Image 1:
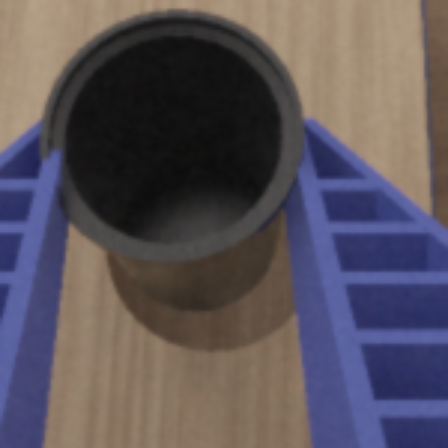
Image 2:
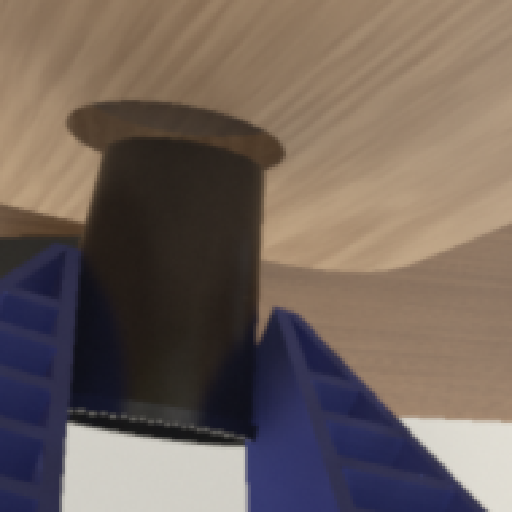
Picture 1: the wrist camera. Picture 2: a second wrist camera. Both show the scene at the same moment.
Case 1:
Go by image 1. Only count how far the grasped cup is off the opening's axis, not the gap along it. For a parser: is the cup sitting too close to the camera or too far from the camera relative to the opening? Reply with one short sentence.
It is too far from the camera.

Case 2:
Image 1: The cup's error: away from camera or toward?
Away from the camera.

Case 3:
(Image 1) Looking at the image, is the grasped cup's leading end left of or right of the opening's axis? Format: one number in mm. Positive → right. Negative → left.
-1.6

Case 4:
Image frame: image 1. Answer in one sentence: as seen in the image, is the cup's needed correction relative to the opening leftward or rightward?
Its needed correction is rightward.

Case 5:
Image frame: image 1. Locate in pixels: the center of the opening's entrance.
(212, 239)

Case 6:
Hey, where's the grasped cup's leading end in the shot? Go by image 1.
(198, 228)

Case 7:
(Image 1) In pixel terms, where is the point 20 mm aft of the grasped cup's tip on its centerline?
(184, 177)

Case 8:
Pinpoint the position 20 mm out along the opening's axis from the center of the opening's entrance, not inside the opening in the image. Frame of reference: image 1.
(201, 189)

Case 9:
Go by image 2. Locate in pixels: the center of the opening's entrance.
(175, 141)

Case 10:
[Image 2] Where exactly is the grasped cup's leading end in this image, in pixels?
(183, 165)

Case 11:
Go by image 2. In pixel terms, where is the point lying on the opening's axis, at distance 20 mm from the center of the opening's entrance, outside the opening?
(152, 285)

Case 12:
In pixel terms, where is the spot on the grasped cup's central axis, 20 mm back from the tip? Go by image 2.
(161, 310)

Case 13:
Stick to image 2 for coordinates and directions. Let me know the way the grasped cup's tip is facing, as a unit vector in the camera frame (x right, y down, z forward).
[0.15, -0.91, 0.38]

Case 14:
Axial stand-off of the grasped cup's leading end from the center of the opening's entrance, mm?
2.9 mm

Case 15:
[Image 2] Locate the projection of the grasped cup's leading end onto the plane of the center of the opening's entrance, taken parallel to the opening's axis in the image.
(187, 144)

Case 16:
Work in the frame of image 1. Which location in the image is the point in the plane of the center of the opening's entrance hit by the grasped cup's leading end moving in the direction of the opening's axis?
(199, 235)
